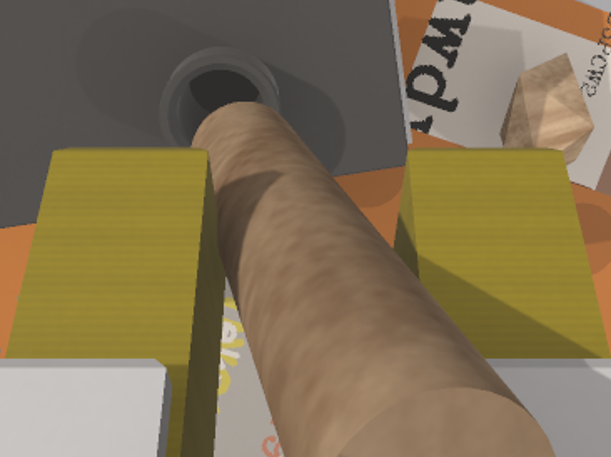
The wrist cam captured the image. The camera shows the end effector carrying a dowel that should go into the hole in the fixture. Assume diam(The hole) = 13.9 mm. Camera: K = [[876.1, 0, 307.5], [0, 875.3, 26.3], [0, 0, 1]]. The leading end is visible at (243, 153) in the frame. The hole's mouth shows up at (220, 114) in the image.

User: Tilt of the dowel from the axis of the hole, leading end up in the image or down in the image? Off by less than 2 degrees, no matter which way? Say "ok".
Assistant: ok
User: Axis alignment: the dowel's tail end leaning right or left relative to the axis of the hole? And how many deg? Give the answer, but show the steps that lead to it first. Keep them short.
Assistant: Leading end at (243, 153)
50 mm back along its center line: (345, 337)
If it were straight, that would be at (239, 335)
The difference has a component of 106.3 px right
At about 13.78 px/mm, that's 106.3 / 13.78 = 7.7 mm
Its tail end leans asin(7.7 / 50) = 9° that way, so its leading end points left
Answer: Right, 9 degrees
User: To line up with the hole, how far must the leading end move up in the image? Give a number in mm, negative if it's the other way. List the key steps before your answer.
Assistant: Leading end at (243, 153), hole at (220, 114)
Gap along the axis ≈ 24.4 mm
Pushed straight in, it lands at (244, 112)
Its miss has a component of 1.9 px up in the image
Scale that way ≈ 6.29 px/mm
Offset = 1.9 / 6.29 = 0.3 mm
Answer: -0.3
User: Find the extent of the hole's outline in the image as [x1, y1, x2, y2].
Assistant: [175, 71, 264, 157]
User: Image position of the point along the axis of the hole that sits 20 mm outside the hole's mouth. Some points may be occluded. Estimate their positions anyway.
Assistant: (215, 147)
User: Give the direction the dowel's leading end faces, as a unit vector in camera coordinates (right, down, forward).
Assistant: [-0.22, -0.13, 0.97]
